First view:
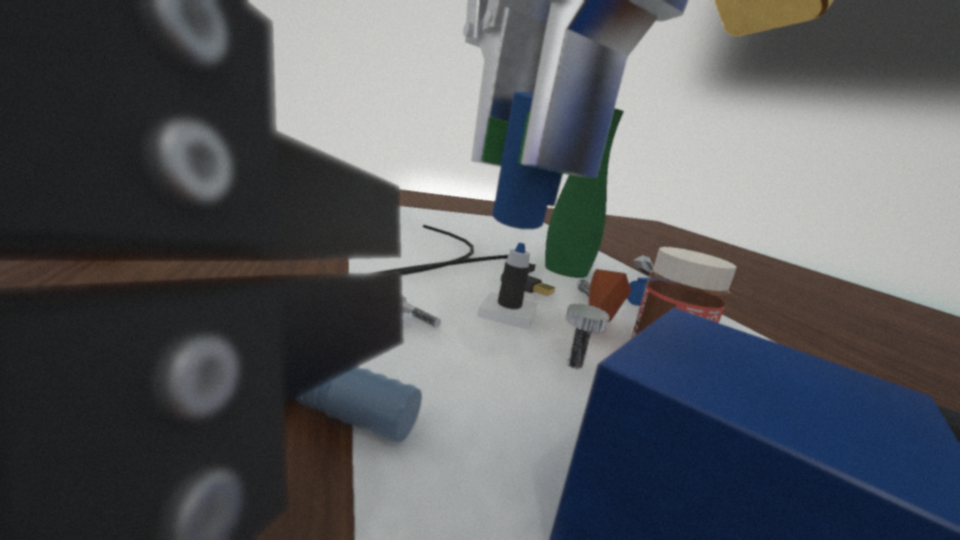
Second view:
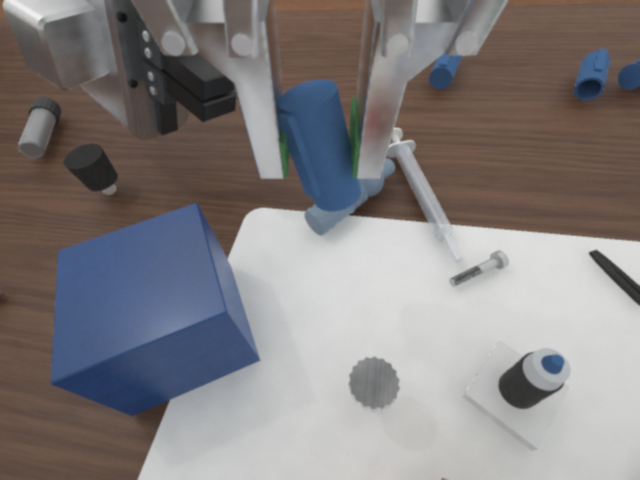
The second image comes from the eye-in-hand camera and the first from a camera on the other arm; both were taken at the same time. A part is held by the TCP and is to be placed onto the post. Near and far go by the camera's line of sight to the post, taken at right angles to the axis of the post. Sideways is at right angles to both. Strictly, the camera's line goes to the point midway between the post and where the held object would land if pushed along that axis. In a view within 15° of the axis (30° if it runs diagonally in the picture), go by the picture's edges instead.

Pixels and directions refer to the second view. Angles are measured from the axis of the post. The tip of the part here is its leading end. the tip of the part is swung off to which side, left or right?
right
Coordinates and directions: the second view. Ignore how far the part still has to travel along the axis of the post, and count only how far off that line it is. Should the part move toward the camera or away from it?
toward
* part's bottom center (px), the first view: (517, 219)
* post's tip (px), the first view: (521, 243)
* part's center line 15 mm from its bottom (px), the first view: (526, 177)
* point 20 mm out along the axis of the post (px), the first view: (528, 209)
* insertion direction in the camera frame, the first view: [-0.16, 0.94, 0.29]
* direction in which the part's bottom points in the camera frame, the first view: [-0.15, 0.87, 0.47]
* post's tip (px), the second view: (558, 360)
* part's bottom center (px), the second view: (337, 195)
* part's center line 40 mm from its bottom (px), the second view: (307, 94)
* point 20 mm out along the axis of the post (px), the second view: (589, 337)
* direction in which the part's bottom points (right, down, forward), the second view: [0.26, 0.65, 0.71]
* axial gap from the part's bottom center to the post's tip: 27 mm
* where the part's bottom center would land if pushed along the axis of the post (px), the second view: (340, 238)
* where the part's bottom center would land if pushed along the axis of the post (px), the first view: (503, 291)
